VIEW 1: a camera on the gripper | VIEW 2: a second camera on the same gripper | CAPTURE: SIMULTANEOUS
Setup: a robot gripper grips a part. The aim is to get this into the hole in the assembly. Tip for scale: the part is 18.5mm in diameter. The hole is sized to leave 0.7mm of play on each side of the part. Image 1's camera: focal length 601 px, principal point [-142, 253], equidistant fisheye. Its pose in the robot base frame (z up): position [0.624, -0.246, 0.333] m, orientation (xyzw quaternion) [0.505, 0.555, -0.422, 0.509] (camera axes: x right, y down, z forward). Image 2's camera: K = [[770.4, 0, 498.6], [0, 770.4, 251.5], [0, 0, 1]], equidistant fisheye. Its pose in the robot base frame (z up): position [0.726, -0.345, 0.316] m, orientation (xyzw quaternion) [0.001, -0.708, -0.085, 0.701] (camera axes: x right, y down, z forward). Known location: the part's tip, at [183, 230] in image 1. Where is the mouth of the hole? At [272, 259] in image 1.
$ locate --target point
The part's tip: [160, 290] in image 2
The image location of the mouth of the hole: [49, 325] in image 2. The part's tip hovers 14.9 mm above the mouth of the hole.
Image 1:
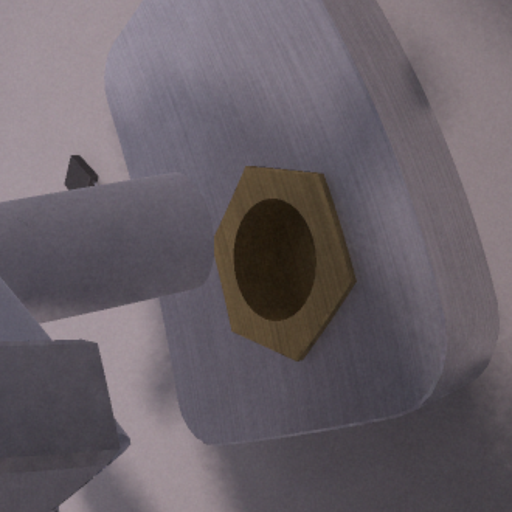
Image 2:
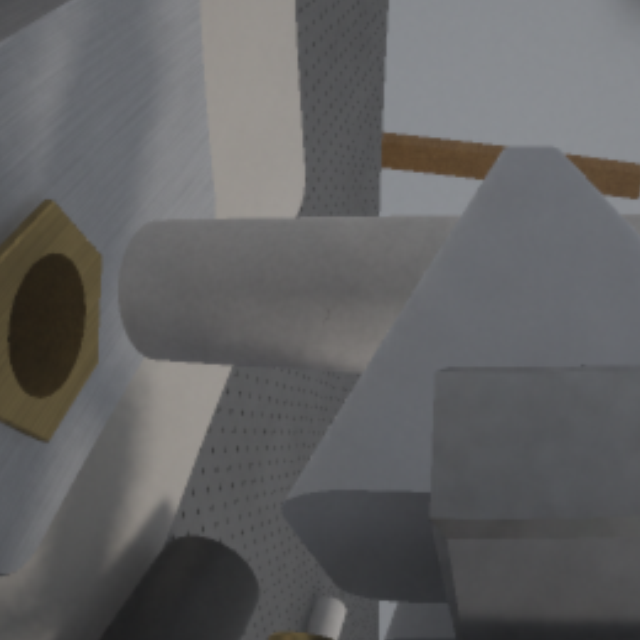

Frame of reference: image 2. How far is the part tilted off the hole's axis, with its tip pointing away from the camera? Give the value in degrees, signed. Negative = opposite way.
11
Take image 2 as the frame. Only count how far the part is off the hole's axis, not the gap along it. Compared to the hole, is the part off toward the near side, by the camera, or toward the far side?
Toward the far side, 2.7 mm.
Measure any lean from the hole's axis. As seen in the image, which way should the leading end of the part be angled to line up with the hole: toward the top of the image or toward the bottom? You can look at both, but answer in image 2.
top
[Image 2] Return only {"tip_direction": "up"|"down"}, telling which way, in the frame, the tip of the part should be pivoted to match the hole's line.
{"tip_direction": "up"}
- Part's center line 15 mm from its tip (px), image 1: [99, 247]
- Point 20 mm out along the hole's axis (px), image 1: [181, 266]
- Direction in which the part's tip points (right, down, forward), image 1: [0.98, -0.18, -0.03]
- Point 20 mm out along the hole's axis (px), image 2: [178, 350]
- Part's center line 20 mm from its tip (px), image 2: [294, 293]
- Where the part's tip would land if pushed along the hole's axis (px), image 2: [67, 275]
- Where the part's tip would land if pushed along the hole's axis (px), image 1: [248, 228]
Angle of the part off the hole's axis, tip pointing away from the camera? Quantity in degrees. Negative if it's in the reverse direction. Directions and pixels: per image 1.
-9
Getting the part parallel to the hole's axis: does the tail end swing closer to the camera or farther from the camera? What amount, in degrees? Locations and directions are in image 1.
9 deg closer
